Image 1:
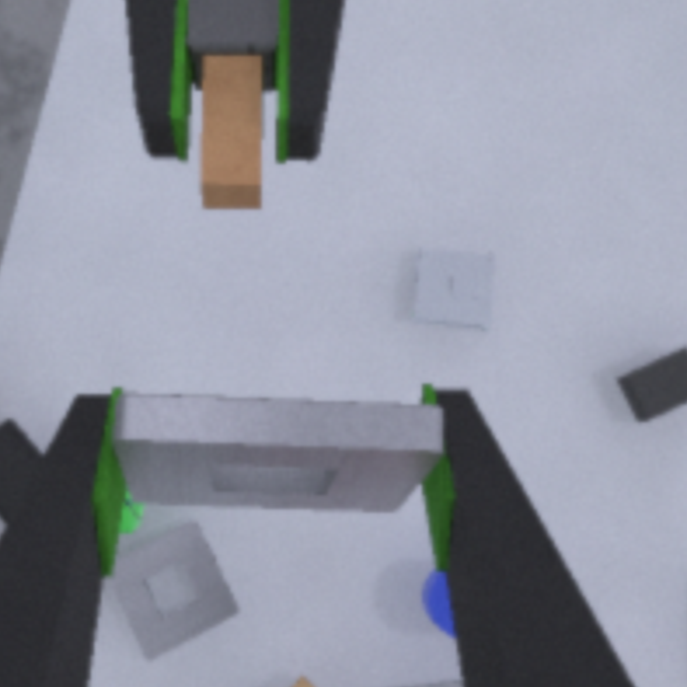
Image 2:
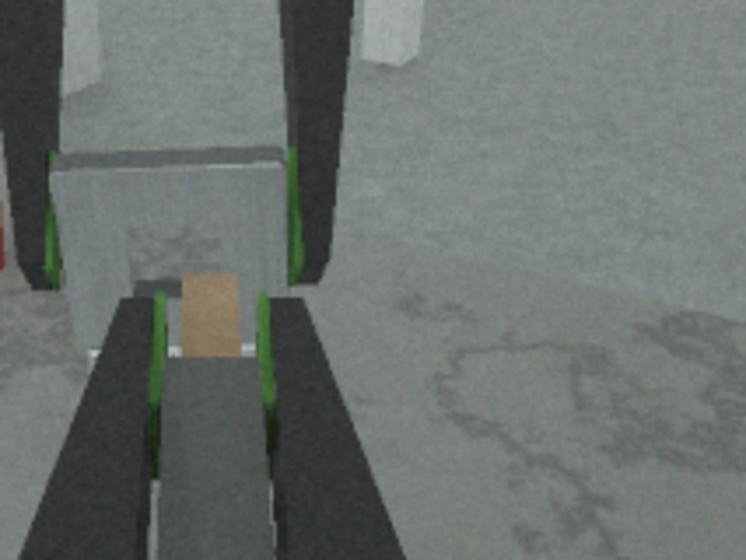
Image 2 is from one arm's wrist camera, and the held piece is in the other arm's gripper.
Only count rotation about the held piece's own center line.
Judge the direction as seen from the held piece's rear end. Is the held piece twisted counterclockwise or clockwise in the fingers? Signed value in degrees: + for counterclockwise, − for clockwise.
-3
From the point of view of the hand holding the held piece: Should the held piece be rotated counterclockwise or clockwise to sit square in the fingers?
Counterclockwise
